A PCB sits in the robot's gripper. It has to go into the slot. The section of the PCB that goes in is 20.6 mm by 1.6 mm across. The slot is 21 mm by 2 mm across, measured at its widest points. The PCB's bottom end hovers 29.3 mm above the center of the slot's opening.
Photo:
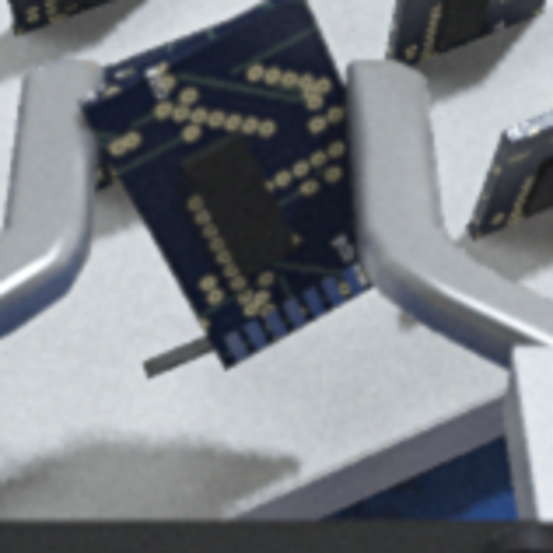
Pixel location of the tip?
(321, 311)
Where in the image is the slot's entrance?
(234, 332)
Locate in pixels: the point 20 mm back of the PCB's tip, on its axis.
(247, 161)
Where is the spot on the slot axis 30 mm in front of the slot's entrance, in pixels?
(236, 242)
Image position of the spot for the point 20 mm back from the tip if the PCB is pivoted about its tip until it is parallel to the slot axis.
(334, 239)
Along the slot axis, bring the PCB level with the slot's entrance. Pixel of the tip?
(308, 391)
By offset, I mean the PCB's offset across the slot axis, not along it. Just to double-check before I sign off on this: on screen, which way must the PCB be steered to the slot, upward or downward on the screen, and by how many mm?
Upward, 6.2 mm
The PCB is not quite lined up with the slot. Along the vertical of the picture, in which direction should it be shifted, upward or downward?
Upward
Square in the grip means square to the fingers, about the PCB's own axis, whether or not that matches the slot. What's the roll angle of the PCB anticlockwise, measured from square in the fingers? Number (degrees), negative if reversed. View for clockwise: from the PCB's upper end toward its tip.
20
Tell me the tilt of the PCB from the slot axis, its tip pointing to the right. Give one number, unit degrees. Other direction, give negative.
20
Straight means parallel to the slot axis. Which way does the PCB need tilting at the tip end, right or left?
Left
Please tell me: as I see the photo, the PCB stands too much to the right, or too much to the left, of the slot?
Too much to the right
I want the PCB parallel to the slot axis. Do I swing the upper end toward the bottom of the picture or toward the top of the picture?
down
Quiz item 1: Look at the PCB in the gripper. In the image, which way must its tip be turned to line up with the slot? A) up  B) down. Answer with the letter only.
A
